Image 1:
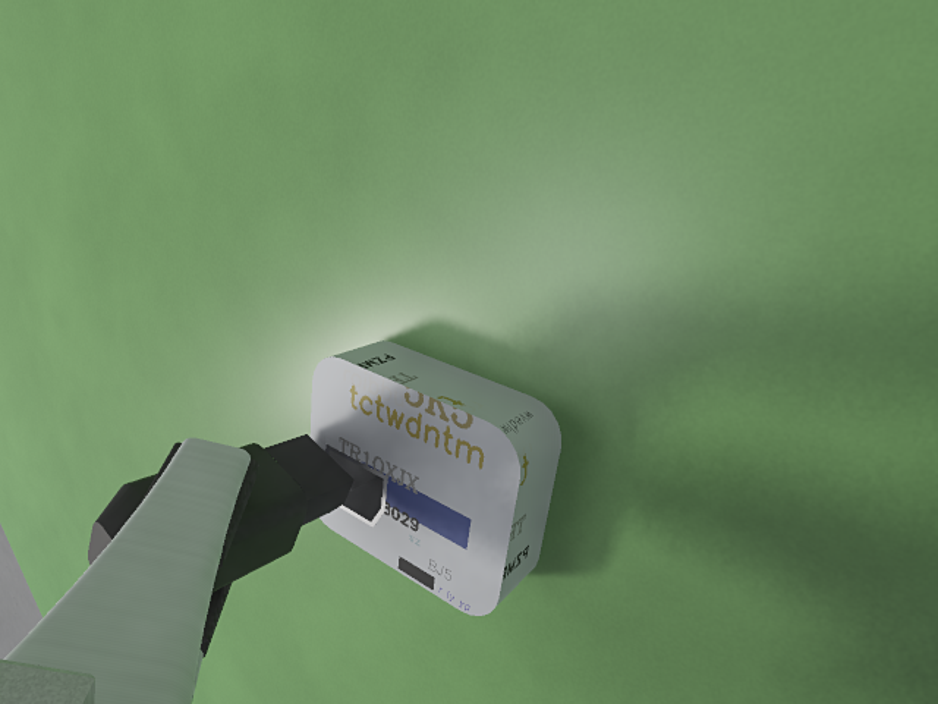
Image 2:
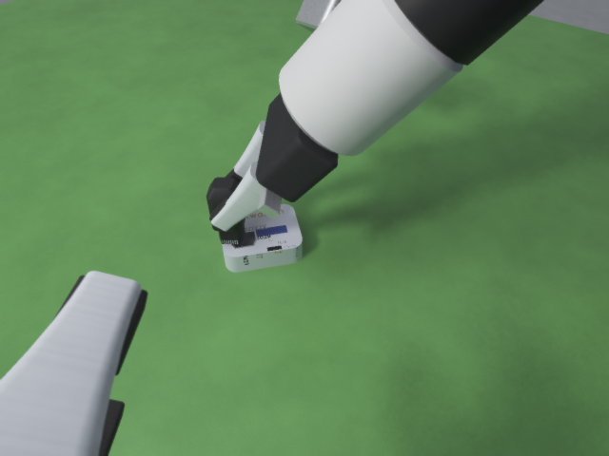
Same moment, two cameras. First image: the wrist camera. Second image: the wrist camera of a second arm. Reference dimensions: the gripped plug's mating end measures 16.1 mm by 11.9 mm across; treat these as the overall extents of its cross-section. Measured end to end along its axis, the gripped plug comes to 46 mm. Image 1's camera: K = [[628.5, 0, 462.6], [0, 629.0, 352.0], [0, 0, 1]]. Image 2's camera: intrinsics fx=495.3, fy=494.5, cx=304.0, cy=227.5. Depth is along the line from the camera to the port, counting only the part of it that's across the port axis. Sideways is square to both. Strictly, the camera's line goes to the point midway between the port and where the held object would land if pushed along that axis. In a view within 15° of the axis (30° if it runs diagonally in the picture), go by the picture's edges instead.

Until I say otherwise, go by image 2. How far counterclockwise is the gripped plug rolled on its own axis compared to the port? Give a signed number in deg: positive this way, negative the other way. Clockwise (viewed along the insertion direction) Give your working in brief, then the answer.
Across its tip, its midline runs from [220, 237] to [243, 238]
Matched to the port, that would run from [219, 240] to [244, 236]
So it's rolled about 16° clockwise
Answer: -16
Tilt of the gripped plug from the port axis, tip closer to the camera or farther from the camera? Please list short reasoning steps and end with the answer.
If it were straight, the gripped plug would be seen about 43° from end-on
It's seen about 47° from end-on
Its rear end leans 47 - 43 = 4° farther from the camera, so its tip points closer to the camera
Answer: Closer
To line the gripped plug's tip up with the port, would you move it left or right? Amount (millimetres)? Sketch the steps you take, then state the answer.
Tip at [232, 238], port at [243, 239]
Gap along the axis ≈ 2.2 mm
Pushed straight in, it lands at [232, 240]
Its miss has a component of 11.1 px left
Scale that way ≈ 1.51 px/mm
Offset = 11.1 / 1.51 = 7.4 mm
Answer: Right, 7.4 mm
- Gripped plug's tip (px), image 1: [323, 476]
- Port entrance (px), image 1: [354, 487]
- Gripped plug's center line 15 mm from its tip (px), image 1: [267, 499]
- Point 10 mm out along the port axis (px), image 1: [319, 507]
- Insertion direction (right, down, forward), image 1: [0.58, -0.23, 0.78]
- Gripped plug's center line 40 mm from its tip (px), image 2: [224, 190]
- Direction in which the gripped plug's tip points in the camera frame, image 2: [0.02, 0.74, 0.68]
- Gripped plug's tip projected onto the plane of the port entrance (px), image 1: [330, 472]
